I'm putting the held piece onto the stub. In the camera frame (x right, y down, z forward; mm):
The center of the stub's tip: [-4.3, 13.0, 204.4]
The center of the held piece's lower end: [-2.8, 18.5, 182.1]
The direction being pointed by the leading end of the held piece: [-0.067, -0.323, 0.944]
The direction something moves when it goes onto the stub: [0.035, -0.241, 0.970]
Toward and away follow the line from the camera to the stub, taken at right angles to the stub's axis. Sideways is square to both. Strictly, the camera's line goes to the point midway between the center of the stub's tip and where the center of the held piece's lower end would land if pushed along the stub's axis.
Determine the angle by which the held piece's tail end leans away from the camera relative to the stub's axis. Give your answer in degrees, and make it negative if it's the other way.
+4
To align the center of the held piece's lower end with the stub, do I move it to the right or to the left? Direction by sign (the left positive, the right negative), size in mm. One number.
+2.3
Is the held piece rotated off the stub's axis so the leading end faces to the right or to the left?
Left
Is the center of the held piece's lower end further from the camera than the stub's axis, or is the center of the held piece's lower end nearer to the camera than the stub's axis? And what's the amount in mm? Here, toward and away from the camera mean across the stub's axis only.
0.4 mm nearer
